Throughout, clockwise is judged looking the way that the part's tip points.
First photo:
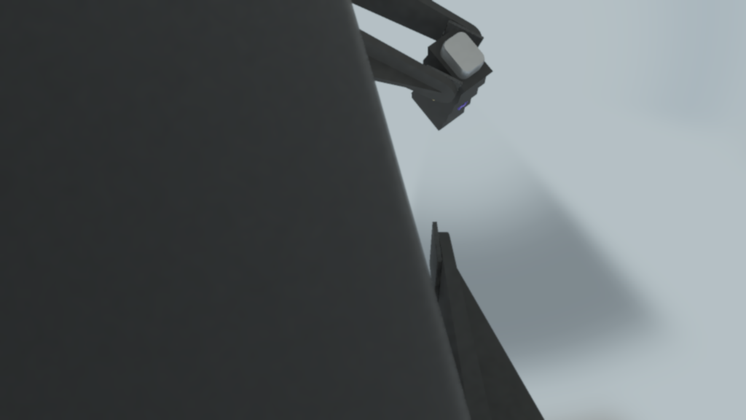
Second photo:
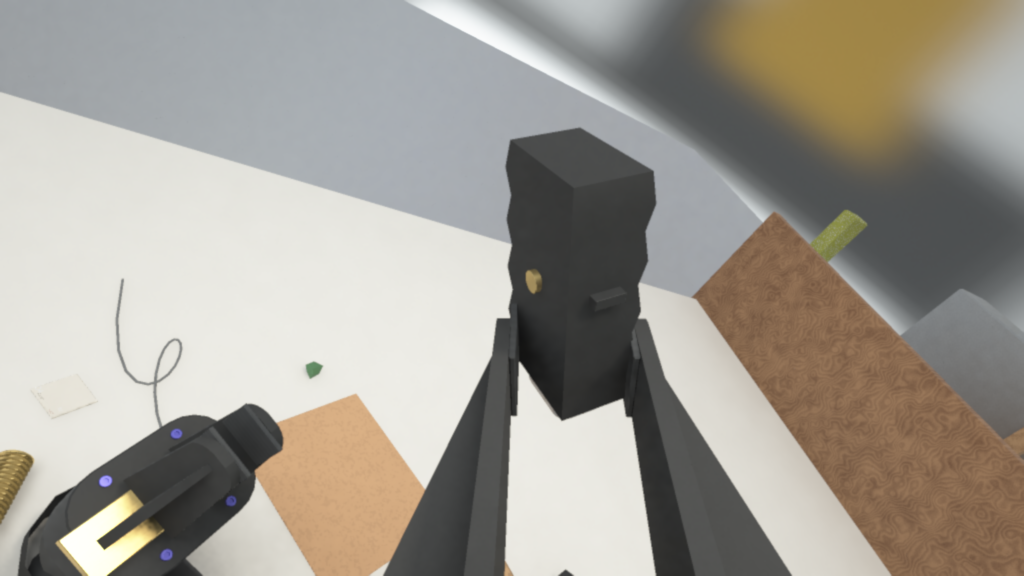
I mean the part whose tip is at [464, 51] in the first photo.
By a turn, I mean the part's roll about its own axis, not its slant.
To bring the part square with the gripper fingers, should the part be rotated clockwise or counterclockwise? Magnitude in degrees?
27° clockwise

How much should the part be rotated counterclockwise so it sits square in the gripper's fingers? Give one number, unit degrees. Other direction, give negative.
-27
